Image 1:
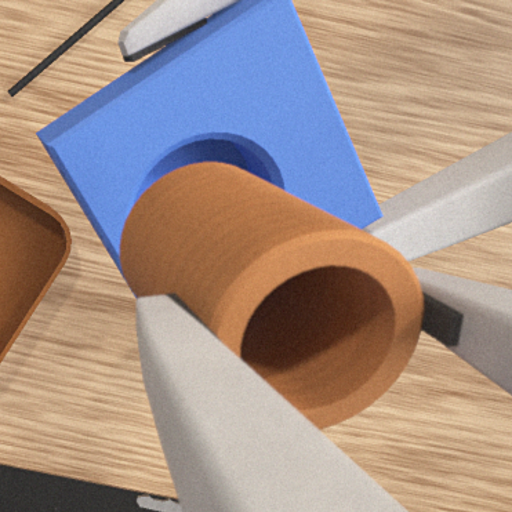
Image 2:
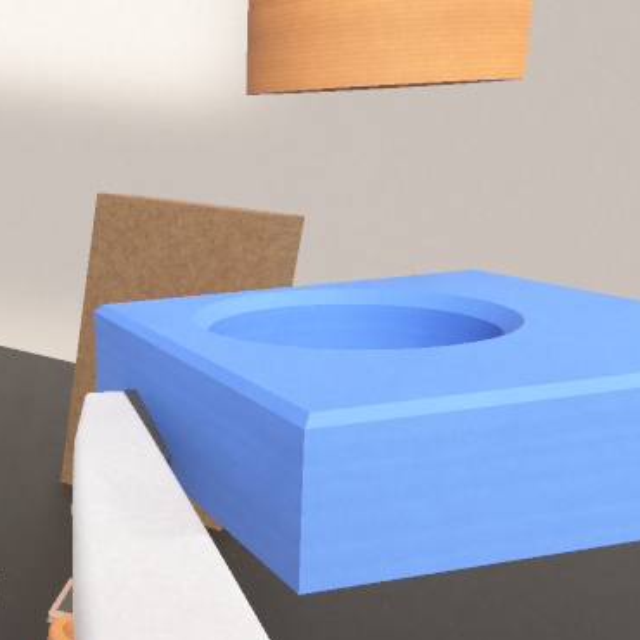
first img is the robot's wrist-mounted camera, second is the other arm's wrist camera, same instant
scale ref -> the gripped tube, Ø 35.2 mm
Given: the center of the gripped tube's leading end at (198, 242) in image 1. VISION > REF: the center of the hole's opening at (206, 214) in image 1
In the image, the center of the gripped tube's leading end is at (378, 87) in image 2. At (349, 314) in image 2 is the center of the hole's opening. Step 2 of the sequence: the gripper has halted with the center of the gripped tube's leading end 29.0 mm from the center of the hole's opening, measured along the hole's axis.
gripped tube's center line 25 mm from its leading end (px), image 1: (245, 281)
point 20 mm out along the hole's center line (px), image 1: (237, 237)
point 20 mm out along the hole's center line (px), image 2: (357, 160)
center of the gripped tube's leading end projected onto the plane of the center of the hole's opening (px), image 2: (367, 298)
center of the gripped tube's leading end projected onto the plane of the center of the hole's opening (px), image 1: (157, 208)

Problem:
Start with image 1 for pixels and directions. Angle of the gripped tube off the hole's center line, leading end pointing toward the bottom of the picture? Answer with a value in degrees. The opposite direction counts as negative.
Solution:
0

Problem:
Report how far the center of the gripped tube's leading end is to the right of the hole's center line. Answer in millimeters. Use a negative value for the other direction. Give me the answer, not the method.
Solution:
-12.8

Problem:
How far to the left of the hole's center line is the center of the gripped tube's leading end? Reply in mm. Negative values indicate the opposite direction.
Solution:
12.8

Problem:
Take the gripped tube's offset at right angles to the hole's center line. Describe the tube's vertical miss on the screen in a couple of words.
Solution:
Too far up

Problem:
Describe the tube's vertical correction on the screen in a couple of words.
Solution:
Move it down

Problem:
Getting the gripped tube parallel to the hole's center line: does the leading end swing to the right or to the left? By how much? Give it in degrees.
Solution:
0°
